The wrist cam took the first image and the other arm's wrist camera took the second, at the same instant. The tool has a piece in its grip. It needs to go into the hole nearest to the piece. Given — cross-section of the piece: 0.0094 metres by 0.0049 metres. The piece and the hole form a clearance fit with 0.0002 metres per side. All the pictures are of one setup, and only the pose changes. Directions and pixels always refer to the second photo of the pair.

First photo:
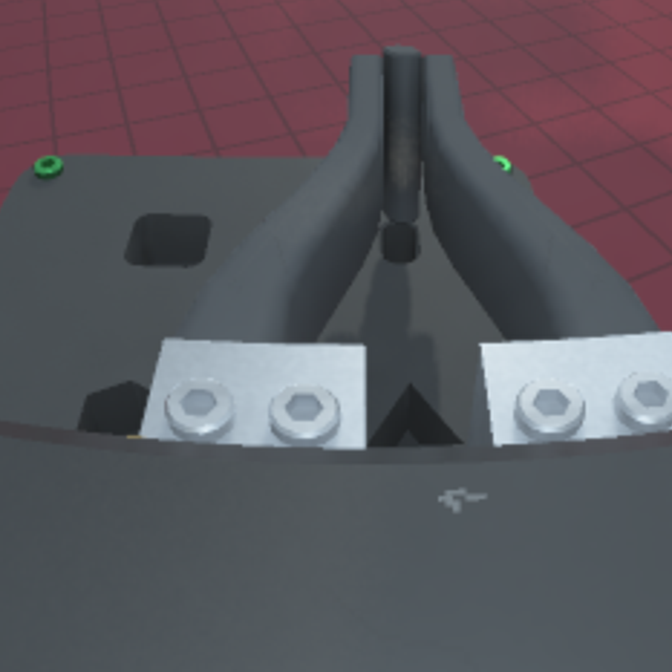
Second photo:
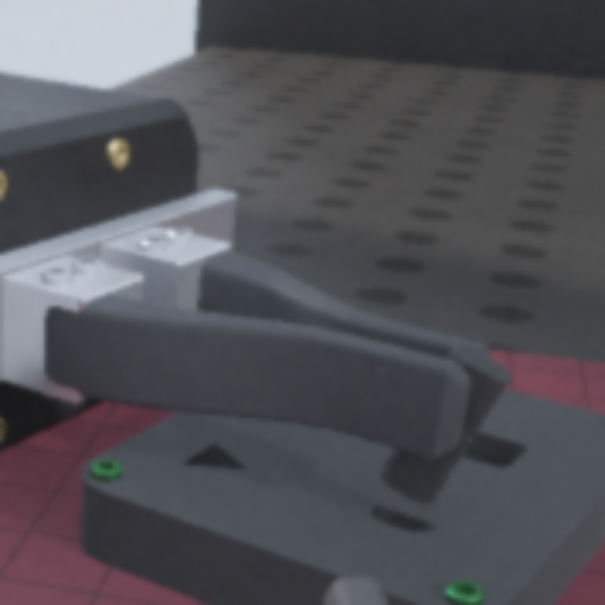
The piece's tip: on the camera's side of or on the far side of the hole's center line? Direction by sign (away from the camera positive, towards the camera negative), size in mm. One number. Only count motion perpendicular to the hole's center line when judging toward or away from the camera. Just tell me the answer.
0.1

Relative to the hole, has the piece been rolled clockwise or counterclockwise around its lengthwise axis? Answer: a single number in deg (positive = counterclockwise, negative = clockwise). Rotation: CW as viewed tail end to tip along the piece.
8

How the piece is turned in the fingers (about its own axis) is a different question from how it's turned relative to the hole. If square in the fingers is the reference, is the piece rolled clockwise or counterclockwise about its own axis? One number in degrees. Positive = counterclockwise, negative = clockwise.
9

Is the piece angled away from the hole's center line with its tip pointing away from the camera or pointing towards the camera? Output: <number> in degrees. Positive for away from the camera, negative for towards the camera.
8

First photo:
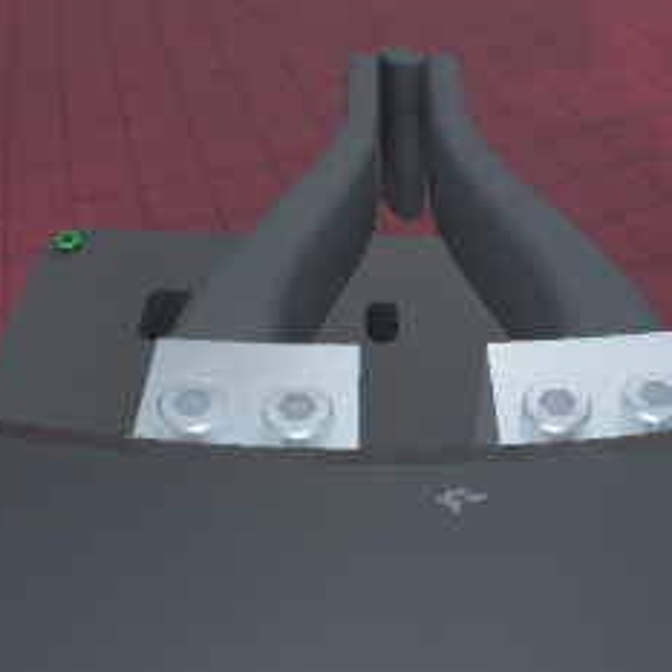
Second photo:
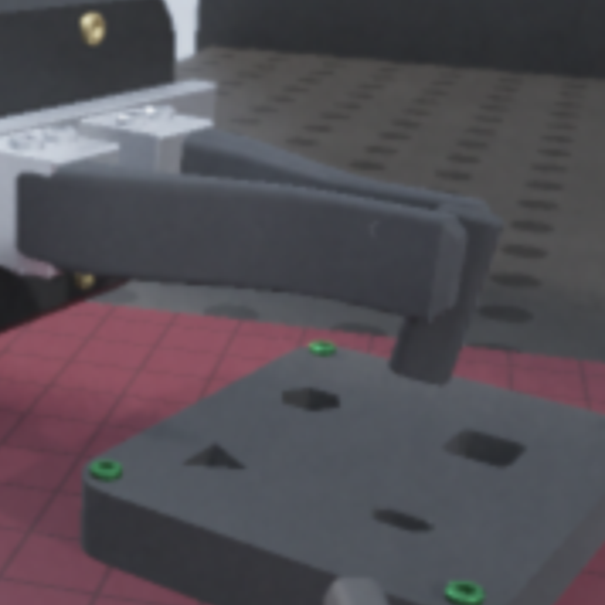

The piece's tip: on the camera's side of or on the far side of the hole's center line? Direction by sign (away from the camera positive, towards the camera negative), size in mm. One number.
-2.8

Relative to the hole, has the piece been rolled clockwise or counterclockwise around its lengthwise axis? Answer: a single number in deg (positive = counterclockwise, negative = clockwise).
22

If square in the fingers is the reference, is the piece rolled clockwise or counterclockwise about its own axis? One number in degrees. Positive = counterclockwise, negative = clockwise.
22

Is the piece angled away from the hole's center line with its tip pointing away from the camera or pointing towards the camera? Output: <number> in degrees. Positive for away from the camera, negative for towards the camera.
1
